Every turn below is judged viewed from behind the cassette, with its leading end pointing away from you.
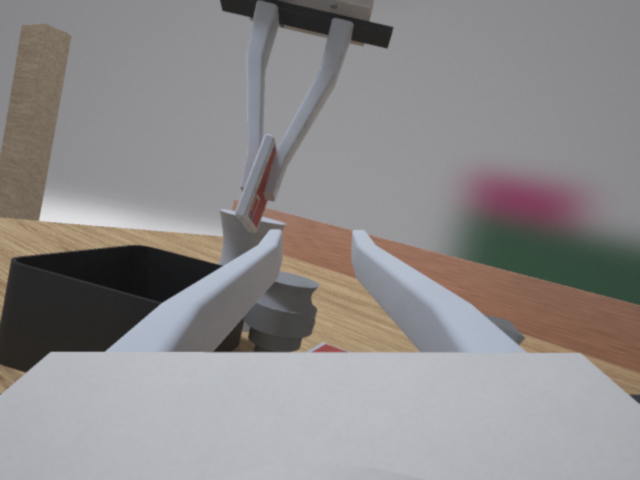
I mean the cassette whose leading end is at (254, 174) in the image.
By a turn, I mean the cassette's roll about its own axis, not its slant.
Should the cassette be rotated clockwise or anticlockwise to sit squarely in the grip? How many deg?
clockwise, 6.0°
